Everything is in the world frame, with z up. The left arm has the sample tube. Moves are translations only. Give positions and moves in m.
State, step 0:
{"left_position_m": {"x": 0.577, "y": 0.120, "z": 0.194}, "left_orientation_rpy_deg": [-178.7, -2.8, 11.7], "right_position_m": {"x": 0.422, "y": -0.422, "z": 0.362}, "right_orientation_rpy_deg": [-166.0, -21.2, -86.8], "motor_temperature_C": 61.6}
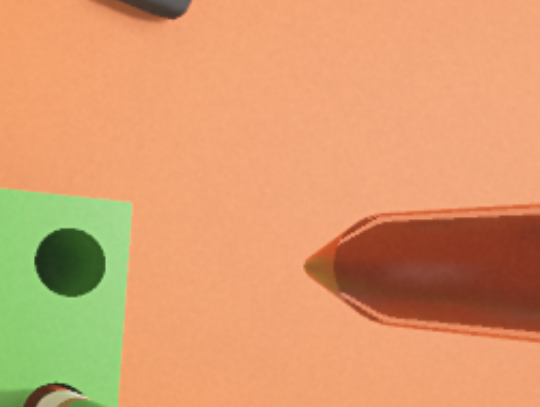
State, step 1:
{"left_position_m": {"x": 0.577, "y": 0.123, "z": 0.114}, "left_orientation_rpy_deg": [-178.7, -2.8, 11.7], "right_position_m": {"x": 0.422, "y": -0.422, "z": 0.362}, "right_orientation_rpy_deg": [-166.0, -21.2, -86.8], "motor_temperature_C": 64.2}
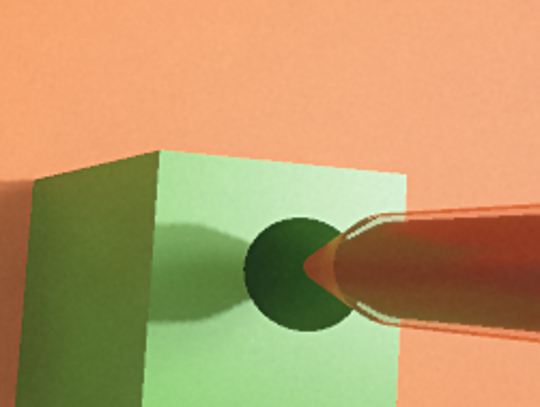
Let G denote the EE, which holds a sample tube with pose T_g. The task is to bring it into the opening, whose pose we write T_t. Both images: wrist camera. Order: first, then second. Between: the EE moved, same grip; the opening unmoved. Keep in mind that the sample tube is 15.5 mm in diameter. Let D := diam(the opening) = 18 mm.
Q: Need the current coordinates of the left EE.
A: {"x": 0.577, "y": 0.123, "z": 0.114}

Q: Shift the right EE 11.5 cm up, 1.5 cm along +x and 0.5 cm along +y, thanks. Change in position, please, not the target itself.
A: {"x": 0.015, "y": 0.005, "z": 0.115}

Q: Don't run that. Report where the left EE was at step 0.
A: {"x": 0.577, "y": 0.120, "z": 0.194}
